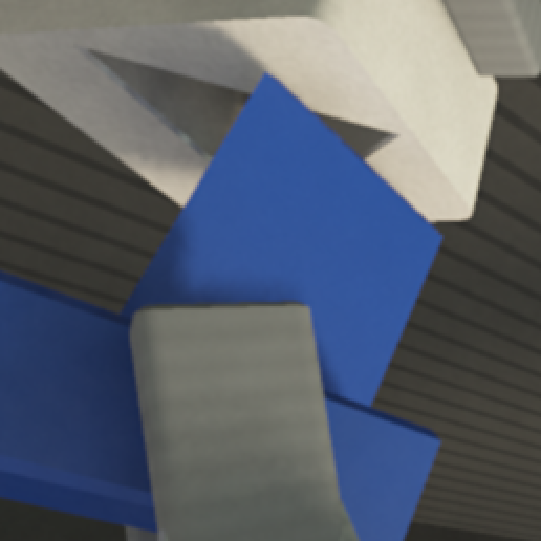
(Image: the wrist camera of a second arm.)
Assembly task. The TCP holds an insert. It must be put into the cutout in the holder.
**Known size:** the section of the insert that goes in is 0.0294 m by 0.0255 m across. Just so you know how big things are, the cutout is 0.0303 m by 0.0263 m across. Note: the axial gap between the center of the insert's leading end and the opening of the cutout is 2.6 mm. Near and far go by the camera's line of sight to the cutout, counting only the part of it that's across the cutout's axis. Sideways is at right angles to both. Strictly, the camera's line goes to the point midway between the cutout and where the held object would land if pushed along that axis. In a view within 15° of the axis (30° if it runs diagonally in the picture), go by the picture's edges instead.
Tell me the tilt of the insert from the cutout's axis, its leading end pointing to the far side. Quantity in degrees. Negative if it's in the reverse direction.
-7

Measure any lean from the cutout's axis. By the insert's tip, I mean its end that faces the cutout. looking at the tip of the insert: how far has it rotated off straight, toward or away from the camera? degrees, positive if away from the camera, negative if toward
-7°

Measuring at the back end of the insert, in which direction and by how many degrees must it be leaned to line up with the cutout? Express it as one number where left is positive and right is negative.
-7°

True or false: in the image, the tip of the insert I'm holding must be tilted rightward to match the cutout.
False
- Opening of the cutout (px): (258, 141)
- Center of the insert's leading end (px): (315, 158)
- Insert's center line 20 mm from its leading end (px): (241, 297)
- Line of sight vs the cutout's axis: 57°
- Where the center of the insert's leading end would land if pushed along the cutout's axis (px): (320, 142)
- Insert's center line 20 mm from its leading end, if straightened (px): (270, 299)
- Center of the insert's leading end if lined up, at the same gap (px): (252, 158)
